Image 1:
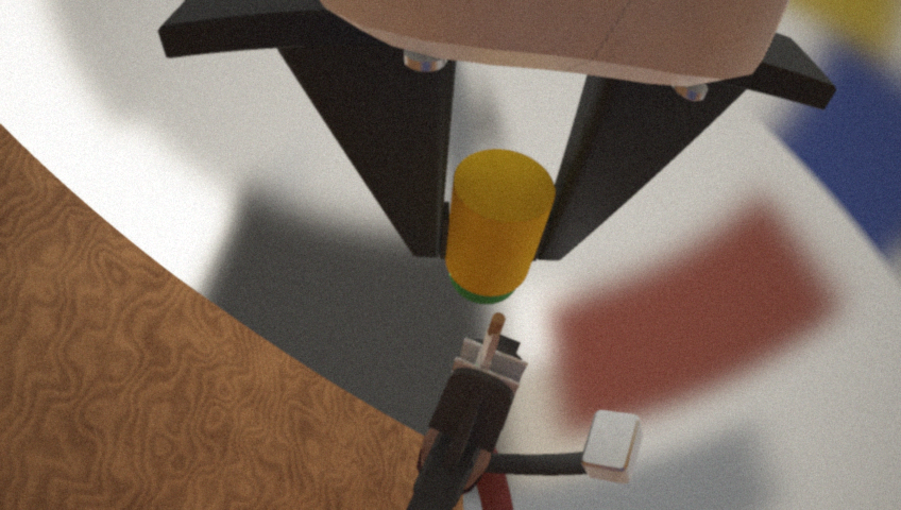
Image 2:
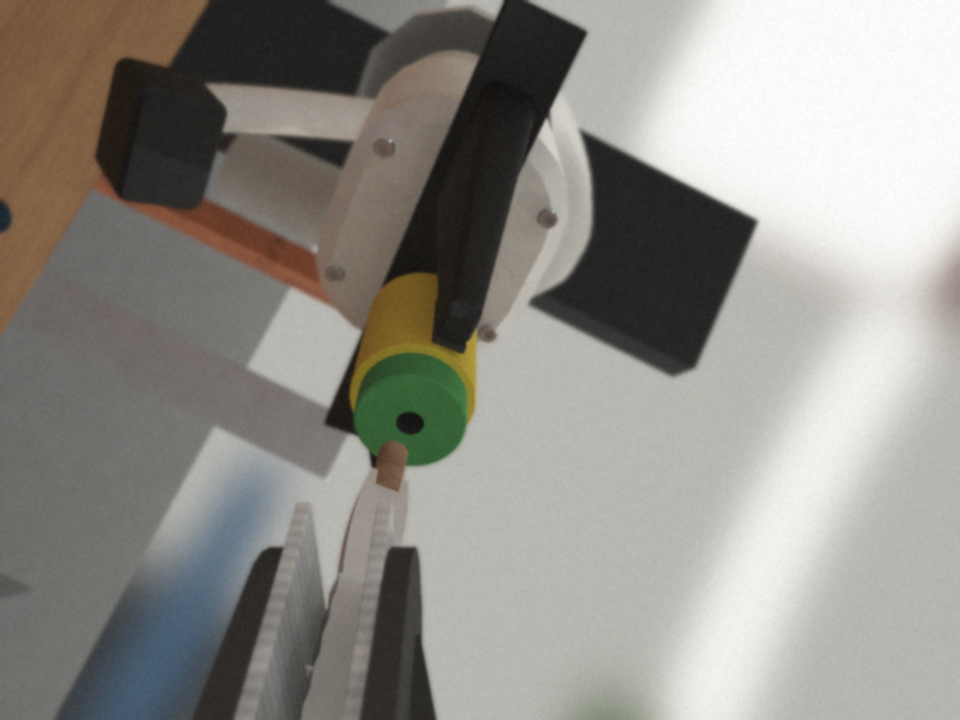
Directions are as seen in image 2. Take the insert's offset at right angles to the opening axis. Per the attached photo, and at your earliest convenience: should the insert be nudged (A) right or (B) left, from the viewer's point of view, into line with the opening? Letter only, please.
A
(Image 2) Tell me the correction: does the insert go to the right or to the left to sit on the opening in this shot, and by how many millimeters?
To the right, 1.8 millimeters
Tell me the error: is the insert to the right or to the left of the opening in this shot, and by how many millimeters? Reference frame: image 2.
To the left, 1.8 millimeters
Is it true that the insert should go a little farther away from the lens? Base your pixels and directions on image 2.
Yes
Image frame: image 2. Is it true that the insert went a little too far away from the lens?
No
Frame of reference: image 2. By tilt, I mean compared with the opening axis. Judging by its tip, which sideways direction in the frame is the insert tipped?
Right
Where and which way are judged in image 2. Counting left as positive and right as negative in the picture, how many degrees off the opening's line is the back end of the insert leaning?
3°
